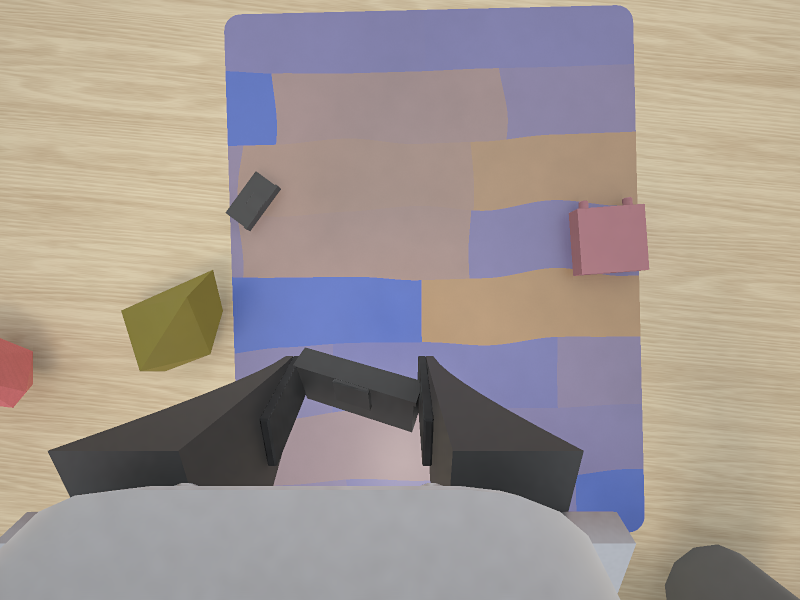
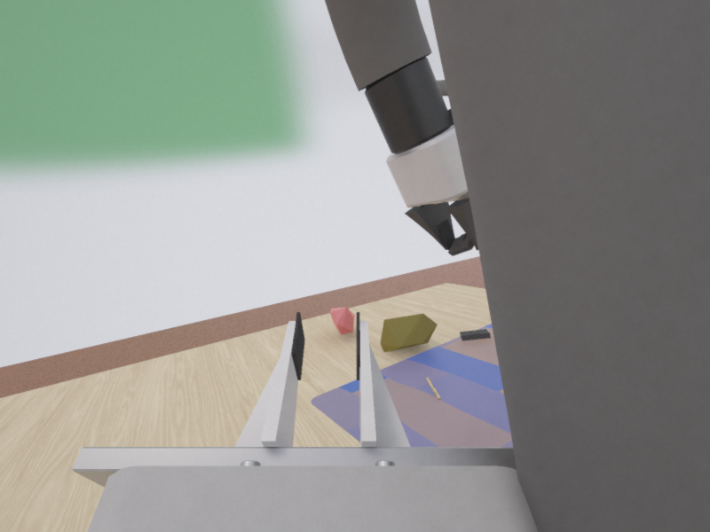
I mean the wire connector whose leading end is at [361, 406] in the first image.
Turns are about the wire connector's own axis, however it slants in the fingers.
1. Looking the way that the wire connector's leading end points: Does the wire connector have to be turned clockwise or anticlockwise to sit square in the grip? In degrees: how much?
19 deg anticlockwise
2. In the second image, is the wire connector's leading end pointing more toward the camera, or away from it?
toward
